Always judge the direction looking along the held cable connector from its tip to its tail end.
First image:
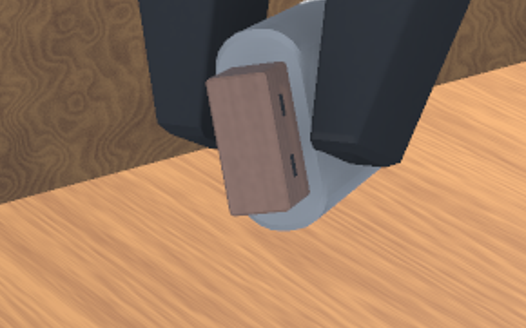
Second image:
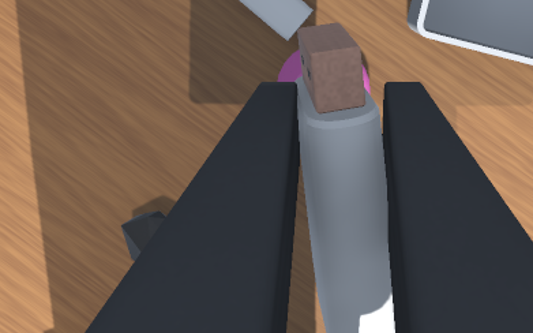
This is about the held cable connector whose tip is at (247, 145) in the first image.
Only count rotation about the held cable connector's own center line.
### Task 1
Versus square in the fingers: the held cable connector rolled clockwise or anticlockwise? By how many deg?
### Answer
anticlockwise, 11°
